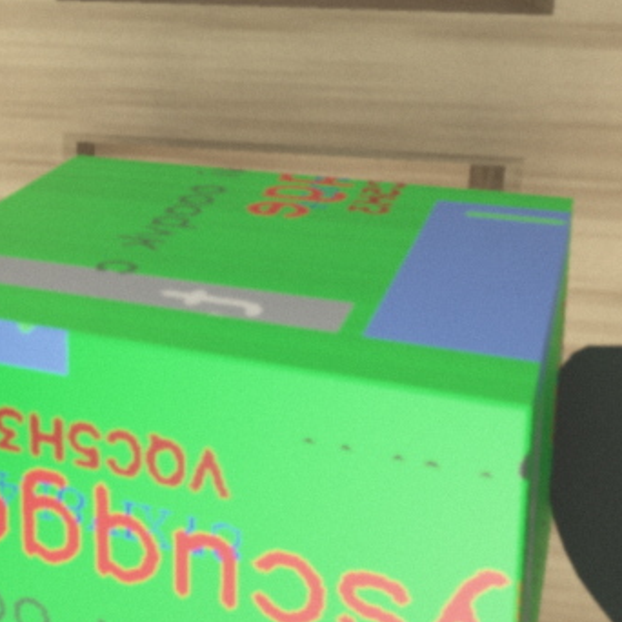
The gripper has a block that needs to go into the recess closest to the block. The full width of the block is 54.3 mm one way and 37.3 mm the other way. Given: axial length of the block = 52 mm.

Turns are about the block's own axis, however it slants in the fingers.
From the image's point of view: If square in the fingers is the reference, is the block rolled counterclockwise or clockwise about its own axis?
Counterclockwise
